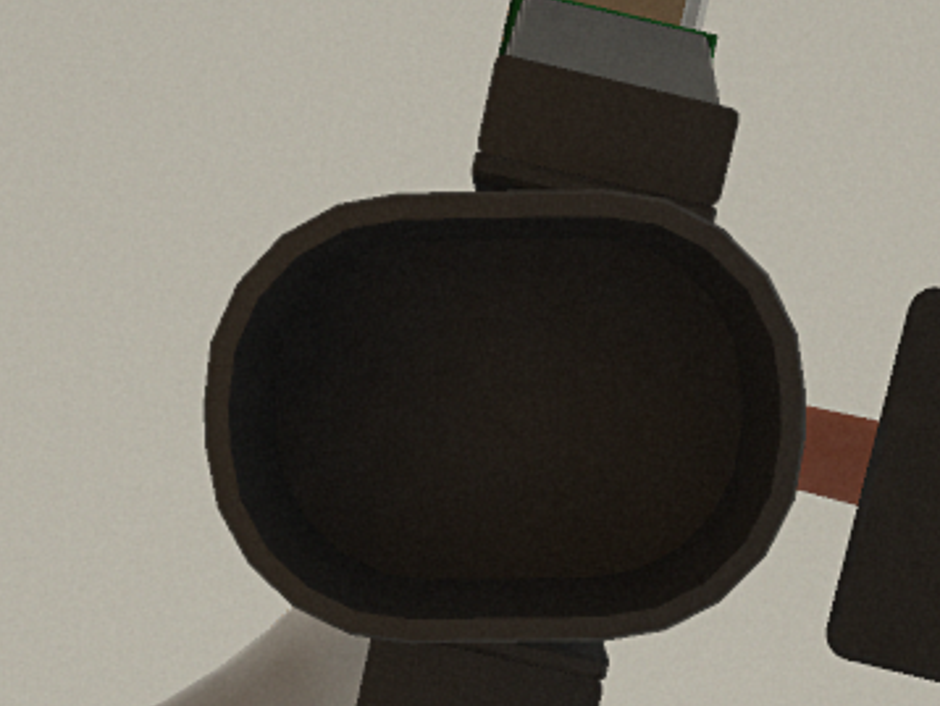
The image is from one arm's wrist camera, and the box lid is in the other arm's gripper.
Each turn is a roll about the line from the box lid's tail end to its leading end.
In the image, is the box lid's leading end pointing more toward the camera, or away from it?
Toward
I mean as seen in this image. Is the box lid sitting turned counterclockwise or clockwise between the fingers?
Counterclockwise
